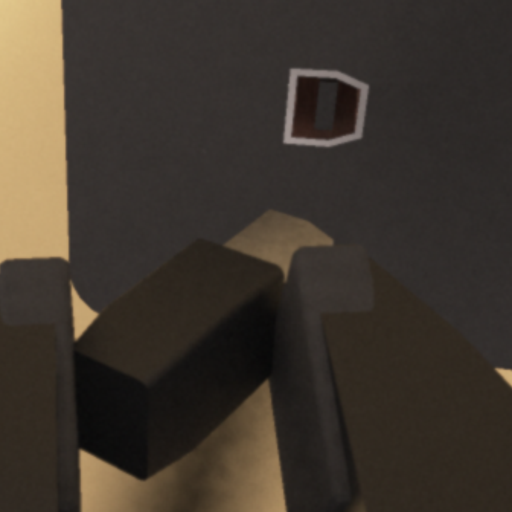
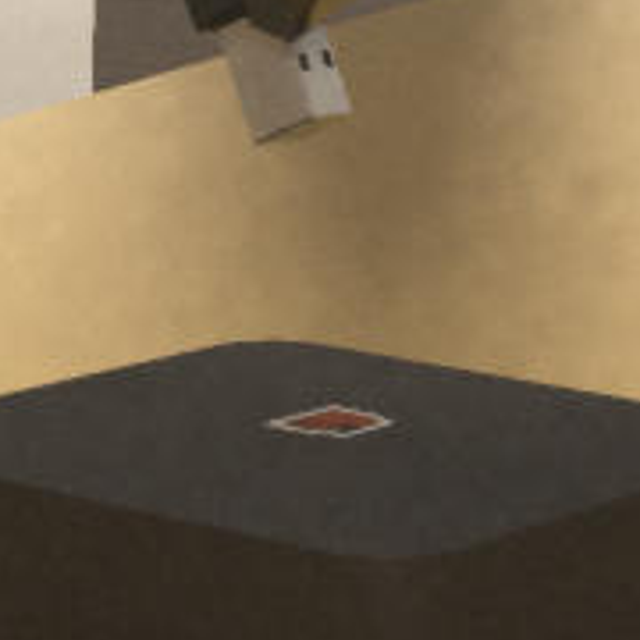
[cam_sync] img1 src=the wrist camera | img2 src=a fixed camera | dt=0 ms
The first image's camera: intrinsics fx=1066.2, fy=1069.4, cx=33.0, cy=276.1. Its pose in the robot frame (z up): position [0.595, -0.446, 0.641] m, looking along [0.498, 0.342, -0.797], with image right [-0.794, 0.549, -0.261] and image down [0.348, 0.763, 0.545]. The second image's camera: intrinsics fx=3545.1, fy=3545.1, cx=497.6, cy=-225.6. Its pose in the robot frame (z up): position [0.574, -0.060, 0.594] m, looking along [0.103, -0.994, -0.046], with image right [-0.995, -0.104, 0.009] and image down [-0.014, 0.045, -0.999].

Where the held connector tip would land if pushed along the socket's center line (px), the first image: (313, 130)
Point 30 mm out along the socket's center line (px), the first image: (313, 233)
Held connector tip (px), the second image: (307, 129)
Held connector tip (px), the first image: (299, 251)
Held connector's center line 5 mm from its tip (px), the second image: (291, 80)
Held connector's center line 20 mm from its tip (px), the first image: (192, 343)
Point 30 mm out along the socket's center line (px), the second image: (336, 115)
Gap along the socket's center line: 29 mm
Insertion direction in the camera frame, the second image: [-0.01, 1.00, 0.05]
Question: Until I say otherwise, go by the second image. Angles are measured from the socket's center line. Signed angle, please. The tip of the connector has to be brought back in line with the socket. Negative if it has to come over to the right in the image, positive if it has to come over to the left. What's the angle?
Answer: 18°
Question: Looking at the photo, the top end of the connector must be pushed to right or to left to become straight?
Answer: right
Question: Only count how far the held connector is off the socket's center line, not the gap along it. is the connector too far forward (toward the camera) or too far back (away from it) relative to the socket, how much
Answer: too far forward, 2 mm
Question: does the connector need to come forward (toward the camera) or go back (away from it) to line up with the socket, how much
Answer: back, 2 mm
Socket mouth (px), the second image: (334, 422)
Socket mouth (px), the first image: (325, 109)
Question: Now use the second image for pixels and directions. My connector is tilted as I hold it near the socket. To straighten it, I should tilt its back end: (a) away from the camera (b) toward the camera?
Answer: b
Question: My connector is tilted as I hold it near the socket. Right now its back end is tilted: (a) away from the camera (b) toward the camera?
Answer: a
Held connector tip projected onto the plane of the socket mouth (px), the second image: (305, 426)
